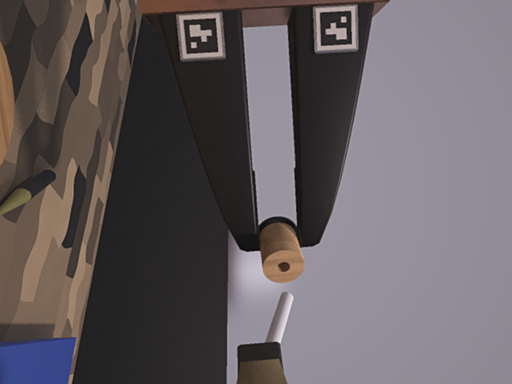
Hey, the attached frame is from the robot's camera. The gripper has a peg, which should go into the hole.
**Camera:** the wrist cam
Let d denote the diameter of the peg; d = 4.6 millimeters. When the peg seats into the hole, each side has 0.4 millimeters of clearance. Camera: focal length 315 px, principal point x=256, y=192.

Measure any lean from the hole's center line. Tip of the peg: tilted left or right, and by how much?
Right by 21.4°
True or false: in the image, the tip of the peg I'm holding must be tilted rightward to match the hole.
False
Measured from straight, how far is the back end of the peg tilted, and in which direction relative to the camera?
4.7°, toward the camera
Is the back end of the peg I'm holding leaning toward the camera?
Yes.
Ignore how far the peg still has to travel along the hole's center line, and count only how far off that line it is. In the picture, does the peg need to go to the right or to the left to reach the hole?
It needs to go to the right.
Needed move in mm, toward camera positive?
-2.0 mm
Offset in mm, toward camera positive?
2.0 mm
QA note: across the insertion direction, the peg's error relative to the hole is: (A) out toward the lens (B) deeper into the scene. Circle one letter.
A
